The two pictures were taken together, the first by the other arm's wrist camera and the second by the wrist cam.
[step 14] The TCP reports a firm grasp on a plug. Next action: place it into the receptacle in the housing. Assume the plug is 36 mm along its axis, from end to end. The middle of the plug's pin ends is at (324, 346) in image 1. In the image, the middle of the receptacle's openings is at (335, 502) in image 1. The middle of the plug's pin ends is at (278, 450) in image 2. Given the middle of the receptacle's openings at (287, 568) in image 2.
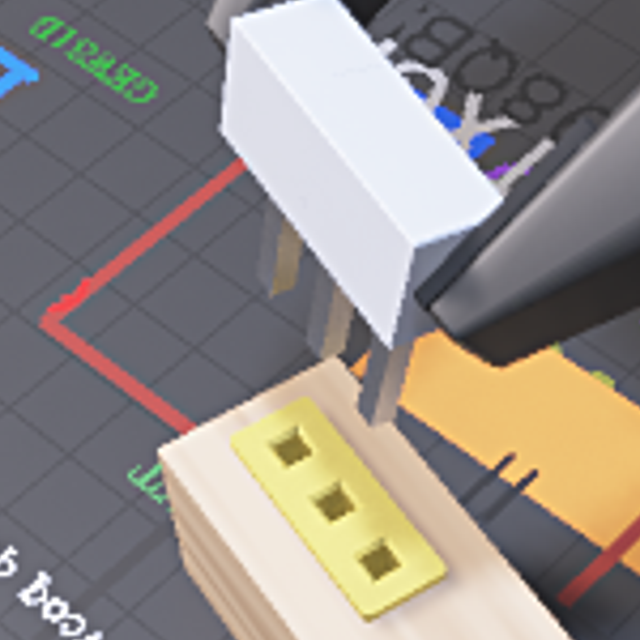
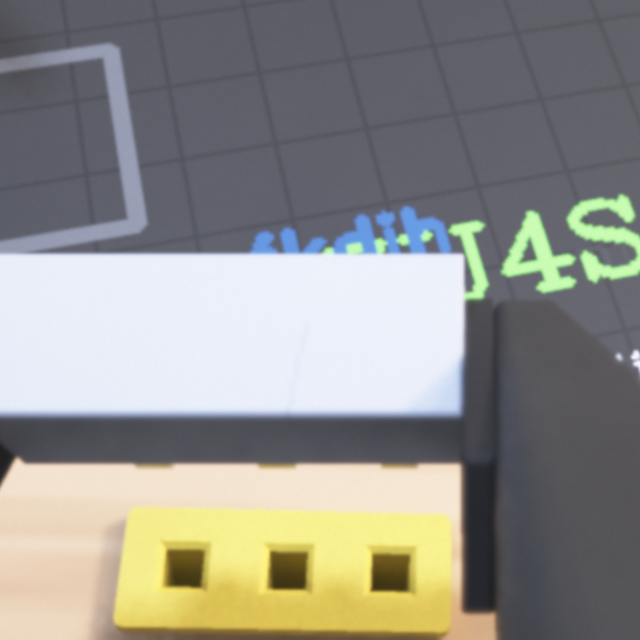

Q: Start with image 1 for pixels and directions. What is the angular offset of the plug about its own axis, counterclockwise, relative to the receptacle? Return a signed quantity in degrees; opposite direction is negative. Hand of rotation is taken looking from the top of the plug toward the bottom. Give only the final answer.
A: 0
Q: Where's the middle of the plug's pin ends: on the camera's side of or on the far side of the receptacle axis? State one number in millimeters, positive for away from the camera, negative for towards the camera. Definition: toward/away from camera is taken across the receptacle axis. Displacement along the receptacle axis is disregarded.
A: 0.2
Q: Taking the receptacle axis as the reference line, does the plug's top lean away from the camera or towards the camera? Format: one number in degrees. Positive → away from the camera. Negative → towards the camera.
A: 1
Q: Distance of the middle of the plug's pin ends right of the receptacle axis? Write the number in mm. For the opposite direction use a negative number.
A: 0.3
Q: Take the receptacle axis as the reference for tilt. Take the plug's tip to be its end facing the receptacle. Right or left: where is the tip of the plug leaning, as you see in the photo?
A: left
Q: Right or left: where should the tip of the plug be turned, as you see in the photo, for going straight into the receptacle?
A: right
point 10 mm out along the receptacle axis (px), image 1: (331, 459)
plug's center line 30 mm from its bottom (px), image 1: (361, 156)
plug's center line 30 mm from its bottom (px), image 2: (233, 356)
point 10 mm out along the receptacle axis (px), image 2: (284, 535)
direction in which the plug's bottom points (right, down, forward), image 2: [0.00, 0.44, 0.90]
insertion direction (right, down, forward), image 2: [-0.08, 0.60, 0.80]
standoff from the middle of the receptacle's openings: 32.7 mm
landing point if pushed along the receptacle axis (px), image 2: (287, 571)
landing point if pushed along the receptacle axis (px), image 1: (337, 500)
